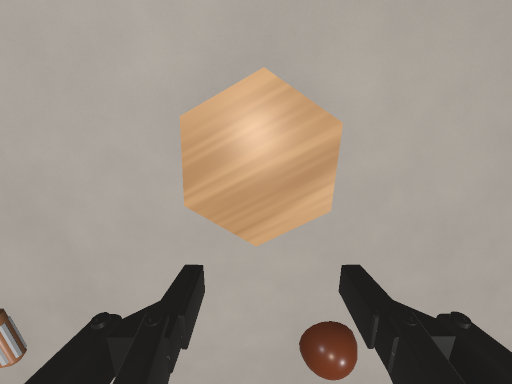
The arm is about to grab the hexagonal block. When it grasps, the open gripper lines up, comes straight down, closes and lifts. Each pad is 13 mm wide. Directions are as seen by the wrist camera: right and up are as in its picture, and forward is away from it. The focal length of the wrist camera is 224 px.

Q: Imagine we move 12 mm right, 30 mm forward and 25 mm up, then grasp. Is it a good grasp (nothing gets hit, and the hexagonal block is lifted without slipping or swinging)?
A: No

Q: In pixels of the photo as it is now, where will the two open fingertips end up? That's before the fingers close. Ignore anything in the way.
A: (238, 213) and (341, 213)

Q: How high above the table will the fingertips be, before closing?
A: 14 mm
